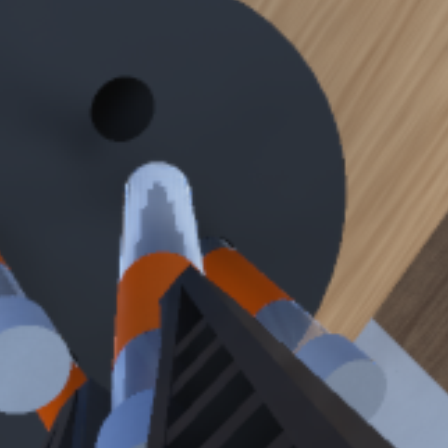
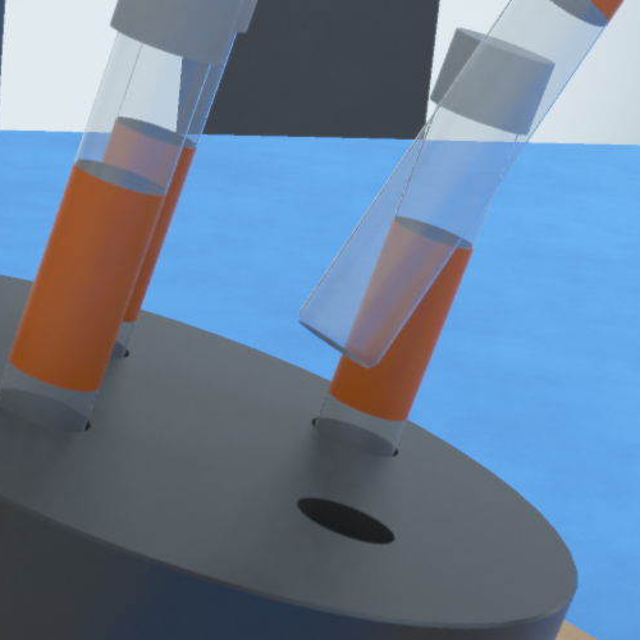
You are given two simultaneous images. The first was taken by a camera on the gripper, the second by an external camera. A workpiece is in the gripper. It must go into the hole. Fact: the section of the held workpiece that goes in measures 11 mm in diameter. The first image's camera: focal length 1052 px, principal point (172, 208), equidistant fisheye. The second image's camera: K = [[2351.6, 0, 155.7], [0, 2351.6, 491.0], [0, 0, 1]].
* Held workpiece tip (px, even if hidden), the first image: (157, 192)
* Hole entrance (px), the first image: (122, 109)
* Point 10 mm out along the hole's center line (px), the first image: (142, 124)
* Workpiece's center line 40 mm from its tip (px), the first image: (161, 272)
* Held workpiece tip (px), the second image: (333, 344)
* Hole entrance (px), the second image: (345, 520)
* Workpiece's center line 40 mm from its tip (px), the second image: (527, 57)
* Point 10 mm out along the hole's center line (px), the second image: (376, 443)
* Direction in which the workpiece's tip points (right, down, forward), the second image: [-0.56, 0.83, 0.03]
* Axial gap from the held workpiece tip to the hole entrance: 18.1 mm
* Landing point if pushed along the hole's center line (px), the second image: (280, 484)
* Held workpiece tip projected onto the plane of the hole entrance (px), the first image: (121, 160)

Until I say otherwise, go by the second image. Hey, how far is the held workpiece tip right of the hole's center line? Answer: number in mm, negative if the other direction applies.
-8.7

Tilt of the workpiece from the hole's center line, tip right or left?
Left

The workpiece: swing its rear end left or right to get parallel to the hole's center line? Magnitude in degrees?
Left, 13°

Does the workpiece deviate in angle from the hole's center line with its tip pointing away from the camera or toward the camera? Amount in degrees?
Toward, 17°

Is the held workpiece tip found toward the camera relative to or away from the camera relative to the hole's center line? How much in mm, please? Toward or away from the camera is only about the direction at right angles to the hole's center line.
Away, 4.4 mm

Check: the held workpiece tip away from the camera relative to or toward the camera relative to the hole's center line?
Away

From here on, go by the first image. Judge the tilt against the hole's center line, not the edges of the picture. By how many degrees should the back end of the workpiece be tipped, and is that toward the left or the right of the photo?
20°, toward the right.
